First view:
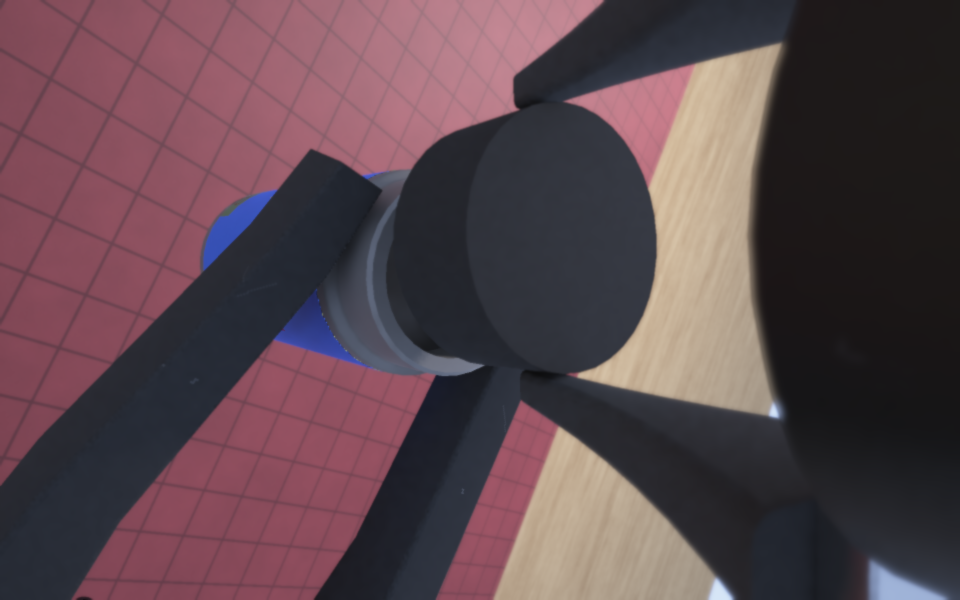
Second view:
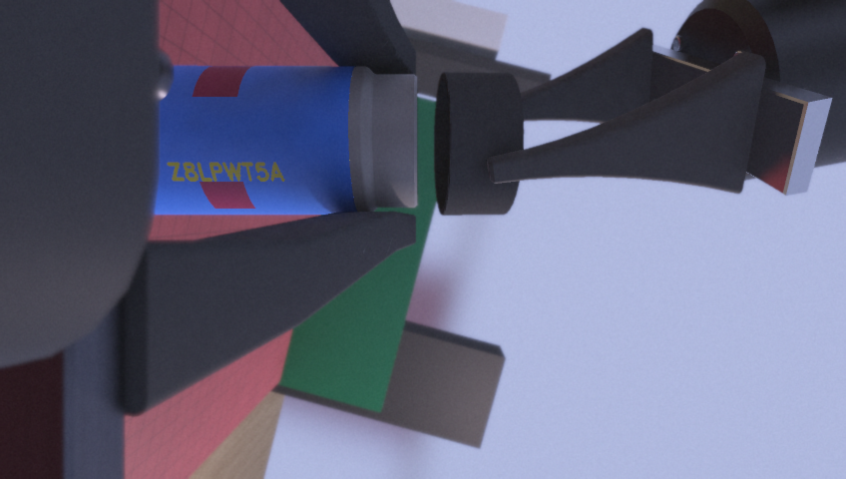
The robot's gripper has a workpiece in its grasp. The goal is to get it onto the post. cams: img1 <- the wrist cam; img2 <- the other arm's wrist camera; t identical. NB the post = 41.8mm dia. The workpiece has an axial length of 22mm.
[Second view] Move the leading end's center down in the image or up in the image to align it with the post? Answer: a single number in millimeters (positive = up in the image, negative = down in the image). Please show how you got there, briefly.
Leading end at [440, 146], post at [417, 143]
Gap along the axis ≈ 8.0 mm
Pushed straight on, it lands at [417, 146]
Its miss has a component of 3.0 px down in the image
Scale that way ≈ 3.08 px/mm
Offset = 3.0 / 3.08 = 1.0 mm
Answer: 1.0
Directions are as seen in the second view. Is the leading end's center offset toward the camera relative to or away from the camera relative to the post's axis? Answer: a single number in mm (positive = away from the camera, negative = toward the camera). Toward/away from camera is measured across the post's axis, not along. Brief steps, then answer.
The second view: leading end at [440, 146], post at [417, 143]
The first view: leading end at [494, 246], post at [458, 275]
Let g be the gap along the axis, d the offset away from the second view's camera, and s the offset downward in the second view
s ≈ 1.0 mm
In the second view it looks 8.0 mm out along the axis: 1.0 g = 8.0
In the first view it looks -6.2 mm across the axis (down is positive): -0.97 d + 0.23 s = -6.2
Solving: g = 8.0 mm, d = 6.6 mm
Answer: 6.6
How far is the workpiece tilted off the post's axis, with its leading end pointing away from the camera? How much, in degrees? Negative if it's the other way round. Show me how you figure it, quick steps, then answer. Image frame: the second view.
If it were straight, the workpiece would be seen about 93° from end-on
It's seen about 97° from end-on
Its rear end leans 97 - 93 = 4° away from the camera, so its leading end points toward the camera
Answer: -4
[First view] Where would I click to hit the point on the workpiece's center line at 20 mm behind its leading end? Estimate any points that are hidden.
[566, 239]
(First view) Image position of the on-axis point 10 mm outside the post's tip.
[488, 277]
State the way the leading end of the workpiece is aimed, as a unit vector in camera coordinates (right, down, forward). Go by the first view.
[-0.63, 0.00, 0.78]
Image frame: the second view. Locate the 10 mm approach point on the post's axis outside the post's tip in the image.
[448, 143]
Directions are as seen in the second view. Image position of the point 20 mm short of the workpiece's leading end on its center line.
[498, 146]
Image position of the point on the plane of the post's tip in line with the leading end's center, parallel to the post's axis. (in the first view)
[470, 246]
